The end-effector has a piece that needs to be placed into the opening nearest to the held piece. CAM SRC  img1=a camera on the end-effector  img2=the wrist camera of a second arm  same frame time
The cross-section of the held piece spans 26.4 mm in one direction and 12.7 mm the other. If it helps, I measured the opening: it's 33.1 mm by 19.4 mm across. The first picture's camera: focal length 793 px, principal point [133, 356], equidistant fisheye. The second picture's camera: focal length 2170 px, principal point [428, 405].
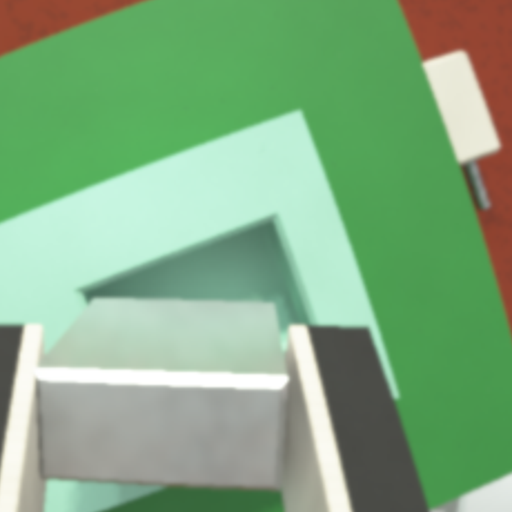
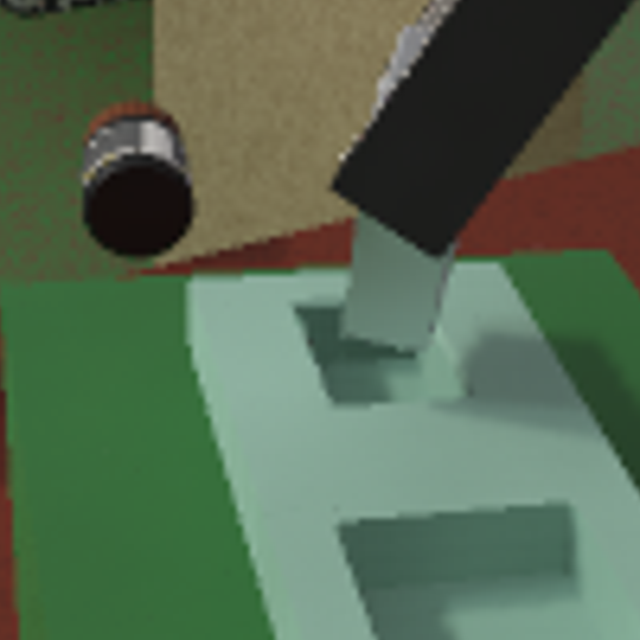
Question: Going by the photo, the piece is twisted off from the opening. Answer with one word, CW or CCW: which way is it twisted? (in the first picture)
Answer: CW
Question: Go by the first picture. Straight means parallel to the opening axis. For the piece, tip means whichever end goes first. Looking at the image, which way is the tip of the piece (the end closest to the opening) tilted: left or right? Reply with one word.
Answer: right
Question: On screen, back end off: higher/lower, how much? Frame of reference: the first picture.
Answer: Lower, 6.6°
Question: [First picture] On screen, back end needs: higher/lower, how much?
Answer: Higher, 6.6°
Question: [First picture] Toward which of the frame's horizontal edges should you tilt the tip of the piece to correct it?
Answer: Toward the bottom edge
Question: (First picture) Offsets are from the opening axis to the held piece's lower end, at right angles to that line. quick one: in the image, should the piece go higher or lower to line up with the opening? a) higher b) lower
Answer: a
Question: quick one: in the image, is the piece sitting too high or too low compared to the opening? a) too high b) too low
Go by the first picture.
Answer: b
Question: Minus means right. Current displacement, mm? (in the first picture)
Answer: 3.2 mm
